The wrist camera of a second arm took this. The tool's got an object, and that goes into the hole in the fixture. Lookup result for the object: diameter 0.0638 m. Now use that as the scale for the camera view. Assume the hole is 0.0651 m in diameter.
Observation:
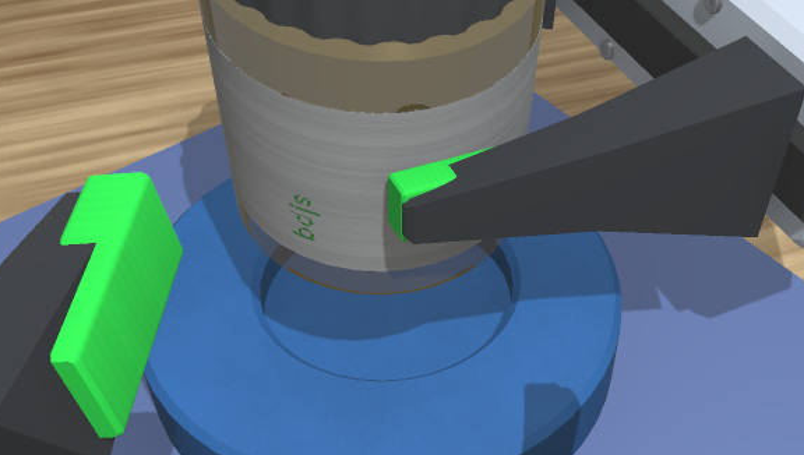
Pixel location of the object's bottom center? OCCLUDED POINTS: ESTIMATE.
(380, 189)
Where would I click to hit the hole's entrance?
(387, 277)
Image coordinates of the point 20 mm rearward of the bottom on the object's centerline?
(378, 125)
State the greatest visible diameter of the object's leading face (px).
262
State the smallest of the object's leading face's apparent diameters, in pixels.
192
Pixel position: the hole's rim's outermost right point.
(512, 269)
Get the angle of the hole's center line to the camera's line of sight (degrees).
44
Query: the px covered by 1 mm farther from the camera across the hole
2.8
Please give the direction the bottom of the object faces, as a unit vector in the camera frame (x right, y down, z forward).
[-0.11, 0.57, 0.81]
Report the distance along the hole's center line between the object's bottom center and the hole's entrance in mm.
35 mm
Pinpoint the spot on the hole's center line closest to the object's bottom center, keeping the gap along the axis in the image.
(380, 172)
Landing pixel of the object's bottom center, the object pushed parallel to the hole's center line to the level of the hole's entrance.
(387, 294)
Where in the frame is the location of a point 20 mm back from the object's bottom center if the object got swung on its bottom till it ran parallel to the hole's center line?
(375, 119)
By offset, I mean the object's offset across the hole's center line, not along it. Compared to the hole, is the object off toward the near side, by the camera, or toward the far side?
Toward the near side, 6 mm.
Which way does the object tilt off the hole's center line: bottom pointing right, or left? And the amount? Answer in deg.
2° left
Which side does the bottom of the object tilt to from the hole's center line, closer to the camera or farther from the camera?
Farther
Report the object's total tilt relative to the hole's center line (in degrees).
7
